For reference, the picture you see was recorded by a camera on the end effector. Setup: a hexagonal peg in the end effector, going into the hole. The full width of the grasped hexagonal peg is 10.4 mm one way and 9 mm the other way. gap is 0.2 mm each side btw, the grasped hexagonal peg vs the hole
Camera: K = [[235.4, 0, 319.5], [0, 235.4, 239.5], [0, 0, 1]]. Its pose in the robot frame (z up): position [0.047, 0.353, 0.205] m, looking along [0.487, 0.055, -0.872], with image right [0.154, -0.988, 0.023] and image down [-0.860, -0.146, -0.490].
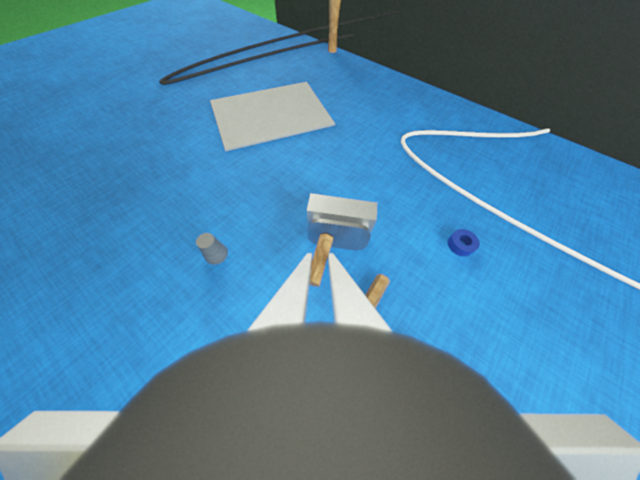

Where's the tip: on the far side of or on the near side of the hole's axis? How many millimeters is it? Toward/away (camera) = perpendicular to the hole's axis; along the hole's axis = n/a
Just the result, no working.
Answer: Near side, 9.8 mm
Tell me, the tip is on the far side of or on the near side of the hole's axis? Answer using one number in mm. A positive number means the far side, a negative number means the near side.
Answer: -9.8
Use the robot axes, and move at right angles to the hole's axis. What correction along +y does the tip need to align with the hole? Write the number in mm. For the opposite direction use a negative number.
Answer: 0.9
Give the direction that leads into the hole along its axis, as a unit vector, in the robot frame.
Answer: [1.00, 0.00, 0.00]
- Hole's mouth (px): (326, 236)
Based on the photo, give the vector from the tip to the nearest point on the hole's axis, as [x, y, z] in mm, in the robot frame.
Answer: [0.0, 0.9, -9.7]
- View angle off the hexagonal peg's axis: 64 degrees
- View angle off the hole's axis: 60 degrees
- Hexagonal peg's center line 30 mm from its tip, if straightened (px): (320, 278)
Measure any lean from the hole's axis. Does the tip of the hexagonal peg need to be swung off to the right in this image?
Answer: No.
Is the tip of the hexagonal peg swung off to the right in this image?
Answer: Yes.
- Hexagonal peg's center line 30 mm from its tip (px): (314, 277)
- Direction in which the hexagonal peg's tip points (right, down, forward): [0.28, -0.86, 0.43]
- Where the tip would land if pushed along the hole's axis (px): (328, 229)
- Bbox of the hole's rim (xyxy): [320, 232, 332, 239]
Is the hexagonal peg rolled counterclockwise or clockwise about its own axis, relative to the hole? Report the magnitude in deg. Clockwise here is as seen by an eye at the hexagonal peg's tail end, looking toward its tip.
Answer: Unclear from this view: probably between 26 degrees clockwise and 5 degrees counterclockwise. A closer look or another angle would help.
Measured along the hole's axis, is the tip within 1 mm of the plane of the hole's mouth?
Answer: No
